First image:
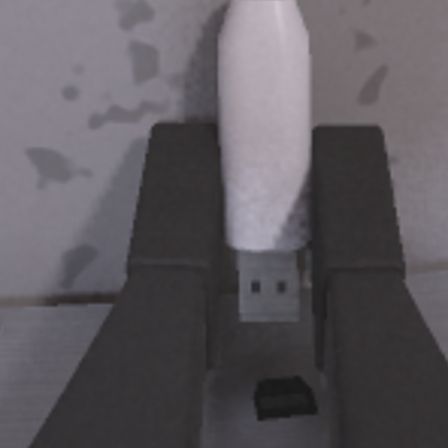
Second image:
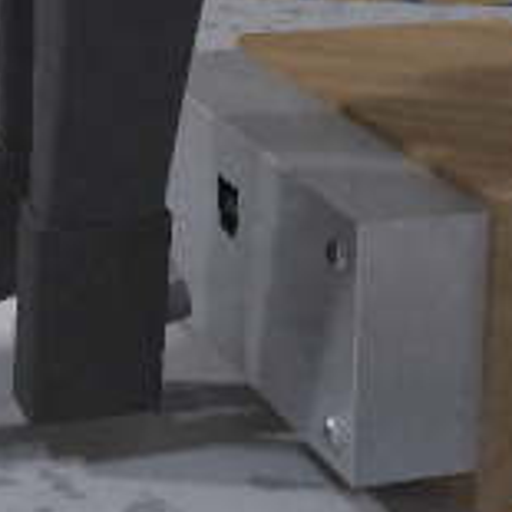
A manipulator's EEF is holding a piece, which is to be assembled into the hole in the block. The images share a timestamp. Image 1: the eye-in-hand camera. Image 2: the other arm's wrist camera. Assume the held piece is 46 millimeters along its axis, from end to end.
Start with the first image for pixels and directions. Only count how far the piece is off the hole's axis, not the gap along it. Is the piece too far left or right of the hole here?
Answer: left

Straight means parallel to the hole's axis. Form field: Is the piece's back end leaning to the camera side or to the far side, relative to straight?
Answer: The back end leans 15.9° to the far side.

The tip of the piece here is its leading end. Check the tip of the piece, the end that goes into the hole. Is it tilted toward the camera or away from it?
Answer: Toward the camera

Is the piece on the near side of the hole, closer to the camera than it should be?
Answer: No

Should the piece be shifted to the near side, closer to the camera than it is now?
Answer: Yes

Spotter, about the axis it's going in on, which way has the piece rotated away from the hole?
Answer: Clockwise

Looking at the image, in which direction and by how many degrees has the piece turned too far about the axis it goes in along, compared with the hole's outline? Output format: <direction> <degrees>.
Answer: clockwise 9.2

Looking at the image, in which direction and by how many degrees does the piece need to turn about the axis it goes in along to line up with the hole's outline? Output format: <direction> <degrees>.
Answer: counterclockwise 9.2

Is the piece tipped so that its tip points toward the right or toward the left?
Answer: Its tip points toward the right.

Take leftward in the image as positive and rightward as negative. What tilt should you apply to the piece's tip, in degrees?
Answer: 1.8°

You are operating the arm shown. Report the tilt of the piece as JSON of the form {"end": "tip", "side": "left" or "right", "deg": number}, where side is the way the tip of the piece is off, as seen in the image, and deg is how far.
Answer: {"end": "tip", "side": "right", "deg": 1.8}
